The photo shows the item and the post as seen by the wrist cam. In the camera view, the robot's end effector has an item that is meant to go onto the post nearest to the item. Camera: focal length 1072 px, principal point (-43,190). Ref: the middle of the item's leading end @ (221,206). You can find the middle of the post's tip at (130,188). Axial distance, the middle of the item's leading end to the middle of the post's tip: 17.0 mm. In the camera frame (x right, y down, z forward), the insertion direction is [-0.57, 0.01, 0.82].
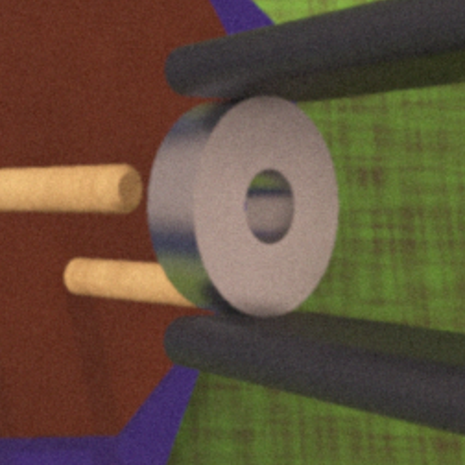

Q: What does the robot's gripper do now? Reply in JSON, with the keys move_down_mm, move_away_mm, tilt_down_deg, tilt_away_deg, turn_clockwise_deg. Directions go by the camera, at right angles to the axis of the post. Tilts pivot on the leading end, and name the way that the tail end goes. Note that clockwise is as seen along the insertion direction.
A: {"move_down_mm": -2.2, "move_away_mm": 1.8, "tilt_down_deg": 0, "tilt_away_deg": 0, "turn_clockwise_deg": 0}
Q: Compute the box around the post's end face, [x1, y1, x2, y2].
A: [117, 172, 142, 205]
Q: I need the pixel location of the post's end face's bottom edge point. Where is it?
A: (130,205)
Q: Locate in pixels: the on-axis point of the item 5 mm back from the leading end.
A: (256,206)
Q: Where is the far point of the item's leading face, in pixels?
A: (289,205)
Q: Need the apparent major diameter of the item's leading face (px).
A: 210 px
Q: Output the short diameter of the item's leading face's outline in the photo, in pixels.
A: 143 px
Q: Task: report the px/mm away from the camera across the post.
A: 5.6
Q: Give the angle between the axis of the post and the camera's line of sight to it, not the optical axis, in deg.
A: 44 degrees
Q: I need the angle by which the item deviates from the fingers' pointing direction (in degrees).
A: 13 degrees
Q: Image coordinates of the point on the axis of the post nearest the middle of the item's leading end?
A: (232,187)
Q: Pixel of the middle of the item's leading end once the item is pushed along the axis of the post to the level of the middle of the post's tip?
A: (119,205)
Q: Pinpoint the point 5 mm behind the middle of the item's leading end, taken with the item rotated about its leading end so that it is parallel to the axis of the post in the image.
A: (256,206)
